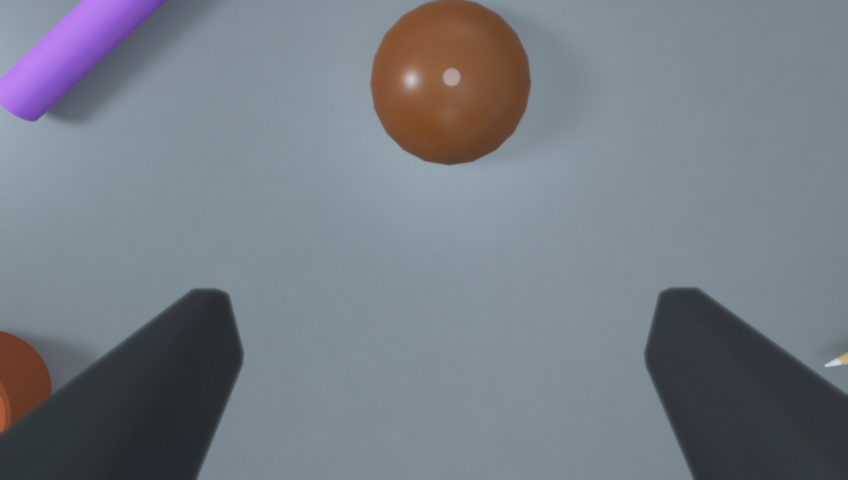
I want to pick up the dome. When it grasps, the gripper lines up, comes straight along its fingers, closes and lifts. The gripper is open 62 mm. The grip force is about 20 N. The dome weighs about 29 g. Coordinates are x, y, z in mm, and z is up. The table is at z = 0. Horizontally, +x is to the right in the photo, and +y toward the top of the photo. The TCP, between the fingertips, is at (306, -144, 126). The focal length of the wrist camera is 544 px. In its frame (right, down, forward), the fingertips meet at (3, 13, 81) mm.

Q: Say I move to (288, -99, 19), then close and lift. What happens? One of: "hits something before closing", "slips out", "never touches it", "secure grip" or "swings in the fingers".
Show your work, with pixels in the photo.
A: Open fingertips: (291, 82) and (480, 79)
Their height above the table: 19 mm
Way in: a finger hits the dome at (481, 105).
Answer: hits something before closing

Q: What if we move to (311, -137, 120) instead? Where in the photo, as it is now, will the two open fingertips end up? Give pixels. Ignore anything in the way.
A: (281, 270) and (676, 268)

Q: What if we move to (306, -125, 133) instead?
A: (209, 210) and (681, 207)

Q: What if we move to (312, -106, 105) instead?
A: (301, 82) and (659, 76)

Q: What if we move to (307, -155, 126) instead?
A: (250, 397) and (654, 398)

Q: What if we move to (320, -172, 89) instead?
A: (365, 389) and (641, 390)

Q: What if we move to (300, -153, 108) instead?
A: (241, 339) and (575, 340)
